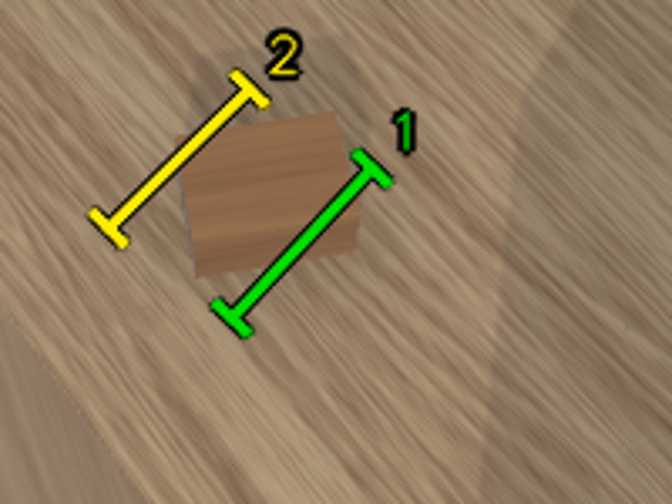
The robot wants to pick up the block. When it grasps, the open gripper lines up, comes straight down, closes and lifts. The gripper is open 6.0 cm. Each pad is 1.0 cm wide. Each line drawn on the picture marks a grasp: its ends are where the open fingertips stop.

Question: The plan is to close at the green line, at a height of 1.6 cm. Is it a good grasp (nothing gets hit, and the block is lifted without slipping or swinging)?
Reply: No
